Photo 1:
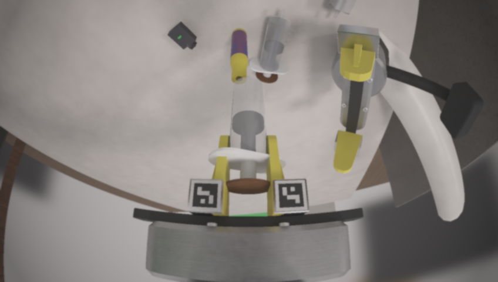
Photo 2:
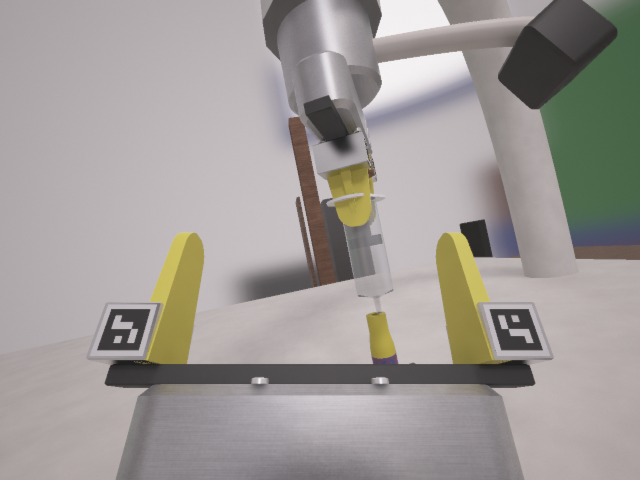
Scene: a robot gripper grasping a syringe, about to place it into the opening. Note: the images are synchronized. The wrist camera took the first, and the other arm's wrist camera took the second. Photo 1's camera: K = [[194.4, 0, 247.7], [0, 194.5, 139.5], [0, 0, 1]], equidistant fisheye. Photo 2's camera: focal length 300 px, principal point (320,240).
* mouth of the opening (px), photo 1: (239,78)
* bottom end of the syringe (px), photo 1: (248,77)
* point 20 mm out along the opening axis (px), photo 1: (239,96)
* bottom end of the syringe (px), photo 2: (379,312)
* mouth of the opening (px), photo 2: (375,314)
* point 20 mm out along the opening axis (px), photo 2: (369,283)
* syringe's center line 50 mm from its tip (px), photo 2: (363,233)
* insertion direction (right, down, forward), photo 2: [0.19, 0.98, -0.03]
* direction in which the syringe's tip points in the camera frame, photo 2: [0.19, 0.98, -0.06]
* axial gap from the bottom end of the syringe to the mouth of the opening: 3 mm
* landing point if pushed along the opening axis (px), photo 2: (380,316)
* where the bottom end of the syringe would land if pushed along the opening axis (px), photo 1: (248,75)
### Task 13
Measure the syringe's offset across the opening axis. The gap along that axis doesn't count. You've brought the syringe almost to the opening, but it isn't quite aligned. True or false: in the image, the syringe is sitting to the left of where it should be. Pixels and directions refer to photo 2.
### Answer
False
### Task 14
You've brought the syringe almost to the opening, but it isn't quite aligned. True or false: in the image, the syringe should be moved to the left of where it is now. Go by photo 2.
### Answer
True
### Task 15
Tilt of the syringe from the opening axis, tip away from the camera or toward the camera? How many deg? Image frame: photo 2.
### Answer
toward, 2°
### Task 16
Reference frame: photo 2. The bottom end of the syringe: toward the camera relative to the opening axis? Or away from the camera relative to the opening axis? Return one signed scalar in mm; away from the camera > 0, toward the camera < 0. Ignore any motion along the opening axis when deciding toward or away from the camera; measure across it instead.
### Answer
-8
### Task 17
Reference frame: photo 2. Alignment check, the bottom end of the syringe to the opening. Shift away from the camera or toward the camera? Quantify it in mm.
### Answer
away, 8 mm
